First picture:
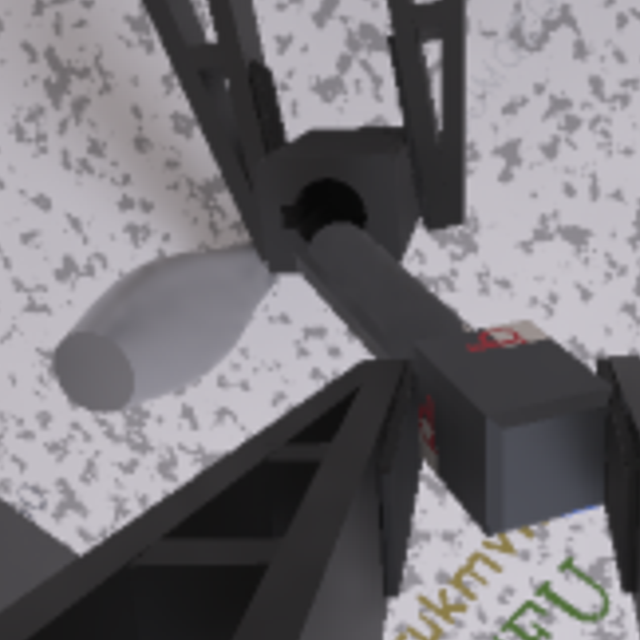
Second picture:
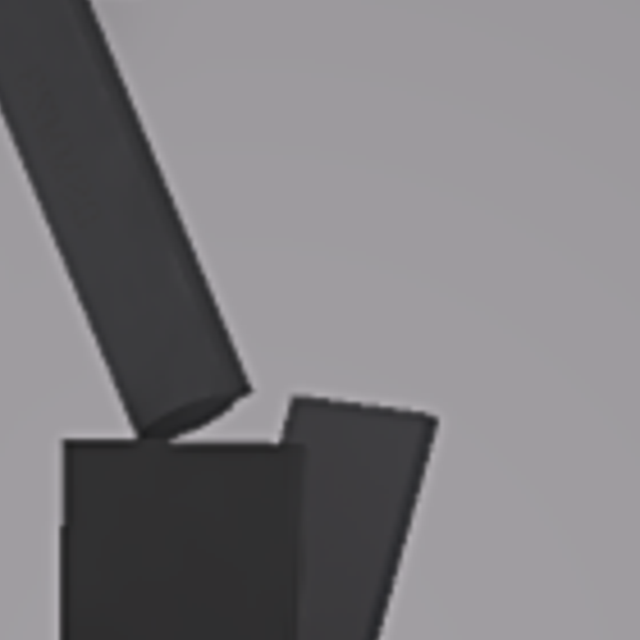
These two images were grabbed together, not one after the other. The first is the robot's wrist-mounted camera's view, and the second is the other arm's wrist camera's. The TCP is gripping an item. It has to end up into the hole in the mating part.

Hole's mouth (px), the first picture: [329, 215]
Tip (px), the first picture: [339, 255]
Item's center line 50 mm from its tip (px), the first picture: [526, 439]
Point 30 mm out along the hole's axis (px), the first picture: [283, 270]
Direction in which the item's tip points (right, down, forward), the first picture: [-0.45, -0.43, 0.78]
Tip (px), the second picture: [187, 420]
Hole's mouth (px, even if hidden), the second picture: [192, 444]
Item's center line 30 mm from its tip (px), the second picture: [33, 52]
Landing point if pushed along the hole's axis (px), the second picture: [186, 446]
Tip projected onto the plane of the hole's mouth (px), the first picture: [342, 252]

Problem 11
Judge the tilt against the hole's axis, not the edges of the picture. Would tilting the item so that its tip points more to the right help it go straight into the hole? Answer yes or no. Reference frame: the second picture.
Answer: no

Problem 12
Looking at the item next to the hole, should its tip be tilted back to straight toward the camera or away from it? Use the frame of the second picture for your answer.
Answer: Its tip should be tilted back away from the camera.

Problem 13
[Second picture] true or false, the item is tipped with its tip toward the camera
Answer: true

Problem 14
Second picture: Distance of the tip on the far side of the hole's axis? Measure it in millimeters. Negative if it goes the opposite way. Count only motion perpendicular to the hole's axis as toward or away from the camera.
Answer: 4.5

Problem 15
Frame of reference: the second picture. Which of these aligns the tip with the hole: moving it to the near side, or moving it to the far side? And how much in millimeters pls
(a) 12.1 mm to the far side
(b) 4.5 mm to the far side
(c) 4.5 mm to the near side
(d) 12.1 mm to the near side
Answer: c

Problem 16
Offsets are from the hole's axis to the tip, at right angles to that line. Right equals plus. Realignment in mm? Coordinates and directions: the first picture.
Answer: -1.2 mm

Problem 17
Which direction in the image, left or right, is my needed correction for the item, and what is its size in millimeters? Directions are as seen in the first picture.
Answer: Left, 1.2 mm
